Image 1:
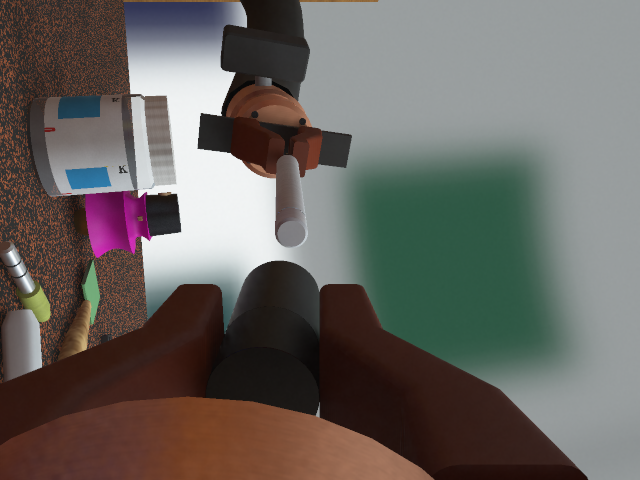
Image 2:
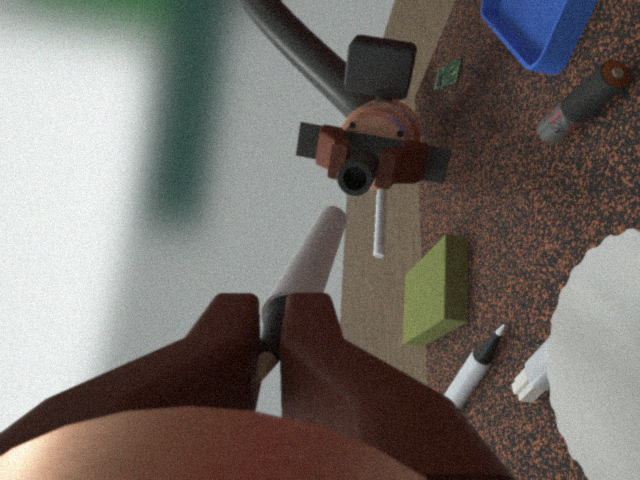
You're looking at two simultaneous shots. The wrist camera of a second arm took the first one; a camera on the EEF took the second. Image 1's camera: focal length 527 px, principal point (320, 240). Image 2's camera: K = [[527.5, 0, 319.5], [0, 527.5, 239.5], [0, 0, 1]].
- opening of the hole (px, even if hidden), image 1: (280, 296)
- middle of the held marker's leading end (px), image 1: (291, 233)
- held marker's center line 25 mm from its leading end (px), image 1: (290, 213)
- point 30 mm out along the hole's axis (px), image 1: (287, 257)
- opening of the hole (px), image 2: (354, 178)
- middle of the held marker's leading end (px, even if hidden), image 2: (332, 219)
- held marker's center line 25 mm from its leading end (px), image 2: (326, 233)
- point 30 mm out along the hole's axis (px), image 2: (346, 190)
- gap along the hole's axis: 70 mm
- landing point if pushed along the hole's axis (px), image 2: (354, 186)
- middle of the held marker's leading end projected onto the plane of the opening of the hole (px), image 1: (277, 313)
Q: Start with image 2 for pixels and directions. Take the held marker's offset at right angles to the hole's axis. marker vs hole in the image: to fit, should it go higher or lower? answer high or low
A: high
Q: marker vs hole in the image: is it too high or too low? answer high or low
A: low
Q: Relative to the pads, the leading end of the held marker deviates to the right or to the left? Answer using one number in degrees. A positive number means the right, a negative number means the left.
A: 7
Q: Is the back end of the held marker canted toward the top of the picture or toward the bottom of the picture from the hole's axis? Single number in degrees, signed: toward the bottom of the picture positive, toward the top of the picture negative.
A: -3
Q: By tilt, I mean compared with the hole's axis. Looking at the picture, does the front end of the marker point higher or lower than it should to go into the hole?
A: lower
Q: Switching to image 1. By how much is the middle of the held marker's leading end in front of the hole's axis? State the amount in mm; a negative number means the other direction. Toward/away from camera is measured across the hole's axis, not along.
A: -5
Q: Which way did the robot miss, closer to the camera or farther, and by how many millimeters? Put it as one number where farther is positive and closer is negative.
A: +5 mm
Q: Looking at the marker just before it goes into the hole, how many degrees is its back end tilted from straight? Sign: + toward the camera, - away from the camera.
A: +3°
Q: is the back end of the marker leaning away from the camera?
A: no
